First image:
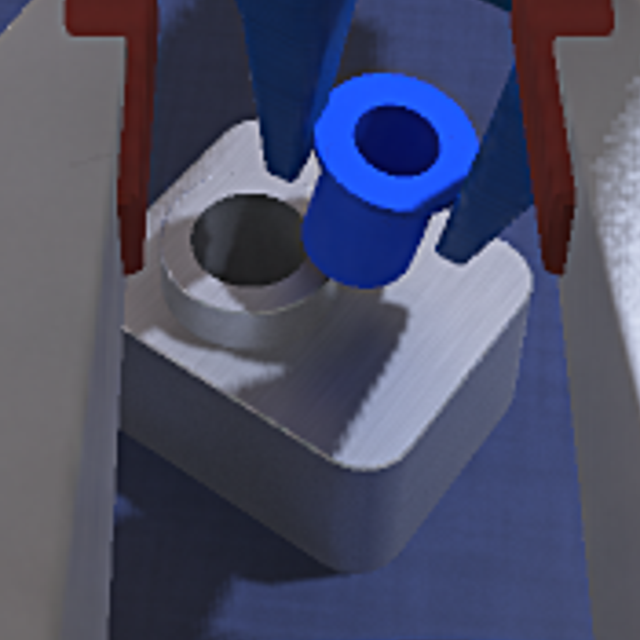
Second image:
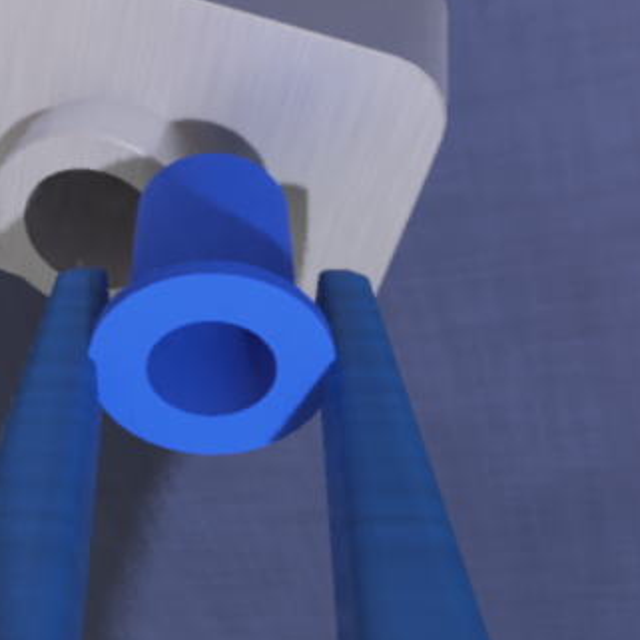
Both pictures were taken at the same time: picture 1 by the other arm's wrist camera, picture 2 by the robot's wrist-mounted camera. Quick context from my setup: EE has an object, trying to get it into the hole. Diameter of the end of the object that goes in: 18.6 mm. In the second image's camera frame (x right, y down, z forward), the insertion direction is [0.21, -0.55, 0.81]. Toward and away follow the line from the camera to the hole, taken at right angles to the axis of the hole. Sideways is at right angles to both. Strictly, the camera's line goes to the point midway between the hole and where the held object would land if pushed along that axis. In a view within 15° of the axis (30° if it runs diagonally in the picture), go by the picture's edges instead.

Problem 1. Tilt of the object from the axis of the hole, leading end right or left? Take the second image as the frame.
left

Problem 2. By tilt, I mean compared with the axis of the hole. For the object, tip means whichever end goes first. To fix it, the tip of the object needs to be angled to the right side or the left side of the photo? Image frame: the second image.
It needs to be angled to the right side.

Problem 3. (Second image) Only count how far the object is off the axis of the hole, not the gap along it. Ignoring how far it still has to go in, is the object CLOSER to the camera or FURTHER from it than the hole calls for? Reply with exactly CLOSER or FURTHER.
CLOSER

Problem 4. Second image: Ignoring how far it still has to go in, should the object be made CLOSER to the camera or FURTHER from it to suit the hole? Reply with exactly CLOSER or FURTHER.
FURTHER
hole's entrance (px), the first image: [250, 239]
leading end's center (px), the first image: [358, 238]
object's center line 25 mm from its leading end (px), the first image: [394, 146]
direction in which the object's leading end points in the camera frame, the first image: [-0.18, 0.64, 0.74]
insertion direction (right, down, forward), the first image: [-0.01, 0.72, 0.69]
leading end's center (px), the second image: [212, 216]
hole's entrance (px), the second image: [93, 231]
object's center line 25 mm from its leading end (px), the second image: [211, 358]
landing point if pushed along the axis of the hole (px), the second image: [215, 208]
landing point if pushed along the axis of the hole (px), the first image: [358, 245]

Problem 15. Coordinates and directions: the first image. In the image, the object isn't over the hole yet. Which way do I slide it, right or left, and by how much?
Left, 17 mm

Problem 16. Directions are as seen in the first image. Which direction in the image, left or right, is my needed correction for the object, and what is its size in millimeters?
Left, 17 mm

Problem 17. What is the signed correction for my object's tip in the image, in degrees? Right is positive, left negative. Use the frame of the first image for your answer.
10°

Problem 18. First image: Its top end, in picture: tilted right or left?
right
